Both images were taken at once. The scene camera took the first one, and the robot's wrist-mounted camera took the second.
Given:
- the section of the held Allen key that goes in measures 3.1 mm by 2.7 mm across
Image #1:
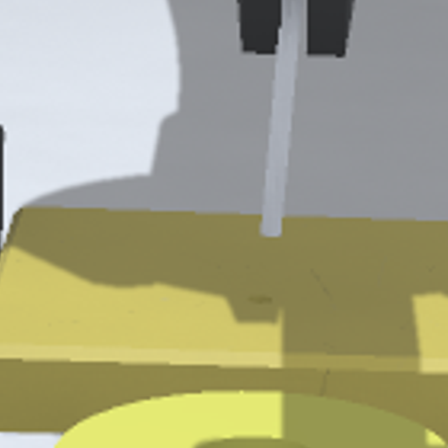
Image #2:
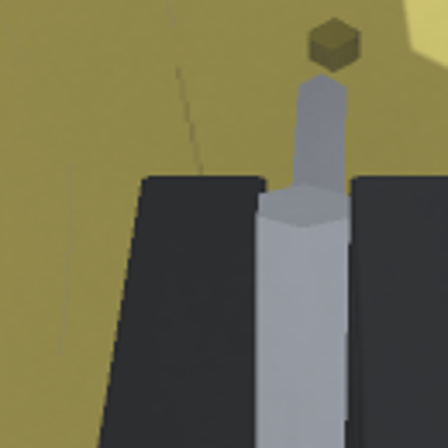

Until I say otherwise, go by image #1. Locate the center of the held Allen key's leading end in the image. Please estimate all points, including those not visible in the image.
(270, 234)

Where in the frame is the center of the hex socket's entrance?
(260, 299)

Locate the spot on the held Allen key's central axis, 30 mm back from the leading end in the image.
(290, 17)

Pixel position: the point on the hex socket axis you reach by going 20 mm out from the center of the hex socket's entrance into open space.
(265, 156)

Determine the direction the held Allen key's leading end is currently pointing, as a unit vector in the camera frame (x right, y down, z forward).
[-0.11, 0.97, 0.23]

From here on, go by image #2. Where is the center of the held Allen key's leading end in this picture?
(321, 97)

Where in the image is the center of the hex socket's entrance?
(334, 45)

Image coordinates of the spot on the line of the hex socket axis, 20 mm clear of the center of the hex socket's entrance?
(350, 181)

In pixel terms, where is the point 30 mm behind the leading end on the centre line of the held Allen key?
(312, 348)

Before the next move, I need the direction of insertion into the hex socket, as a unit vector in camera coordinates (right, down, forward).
[0.00, -0.34, 0.94]

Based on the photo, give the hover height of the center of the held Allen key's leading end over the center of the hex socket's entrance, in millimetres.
9.3 mm

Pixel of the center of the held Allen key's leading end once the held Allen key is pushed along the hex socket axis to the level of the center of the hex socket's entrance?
(315, 39)

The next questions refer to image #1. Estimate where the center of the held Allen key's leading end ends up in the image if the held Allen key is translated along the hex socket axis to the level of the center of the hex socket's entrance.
(268, 300)

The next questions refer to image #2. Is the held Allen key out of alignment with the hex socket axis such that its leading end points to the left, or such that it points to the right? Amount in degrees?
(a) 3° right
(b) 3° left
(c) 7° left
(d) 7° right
a

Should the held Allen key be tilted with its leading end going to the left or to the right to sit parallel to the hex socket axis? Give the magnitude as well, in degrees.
left, 3°

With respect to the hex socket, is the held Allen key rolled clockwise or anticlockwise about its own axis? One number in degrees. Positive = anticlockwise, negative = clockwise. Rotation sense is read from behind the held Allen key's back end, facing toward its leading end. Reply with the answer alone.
0

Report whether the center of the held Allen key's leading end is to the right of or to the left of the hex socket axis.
left

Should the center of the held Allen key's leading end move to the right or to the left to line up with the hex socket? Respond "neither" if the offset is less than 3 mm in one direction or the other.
neither

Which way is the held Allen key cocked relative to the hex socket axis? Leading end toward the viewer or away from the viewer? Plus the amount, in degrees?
0°
